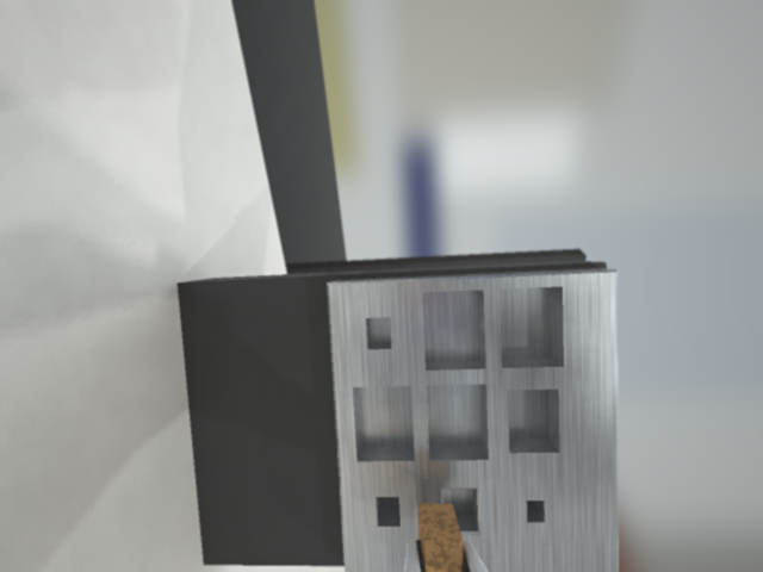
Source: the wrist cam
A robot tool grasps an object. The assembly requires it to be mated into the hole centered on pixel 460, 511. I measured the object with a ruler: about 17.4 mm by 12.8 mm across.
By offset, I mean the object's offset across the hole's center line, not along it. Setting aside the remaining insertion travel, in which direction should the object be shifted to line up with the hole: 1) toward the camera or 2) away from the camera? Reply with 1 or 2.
2
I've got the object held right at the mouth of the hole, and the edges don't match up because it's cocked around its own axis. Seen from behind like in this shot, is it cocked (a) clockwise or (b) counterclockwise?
a
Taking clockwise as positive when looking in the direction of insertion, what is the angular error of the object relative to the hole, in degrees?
3°
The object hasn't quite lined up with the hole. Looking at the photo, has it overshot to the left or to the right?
It has overshot to the left.
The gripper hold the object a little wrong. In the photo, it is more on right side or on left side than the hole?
Left side
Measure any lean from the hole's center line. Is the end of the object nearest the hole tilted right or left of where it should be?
left
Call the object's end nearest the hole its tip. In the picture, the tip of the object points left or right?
left
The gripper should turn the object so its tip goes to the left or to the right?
So the tip goes to the right.
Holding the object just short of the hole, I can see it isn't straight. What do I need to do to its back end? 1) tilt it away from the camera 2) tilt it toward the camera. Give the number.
1
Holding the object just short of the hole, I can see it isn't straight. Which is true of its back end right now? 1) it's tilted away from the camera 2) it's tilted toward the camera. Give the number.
2
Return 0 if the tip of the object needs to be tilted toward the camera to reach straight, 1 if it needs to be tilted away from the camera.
0
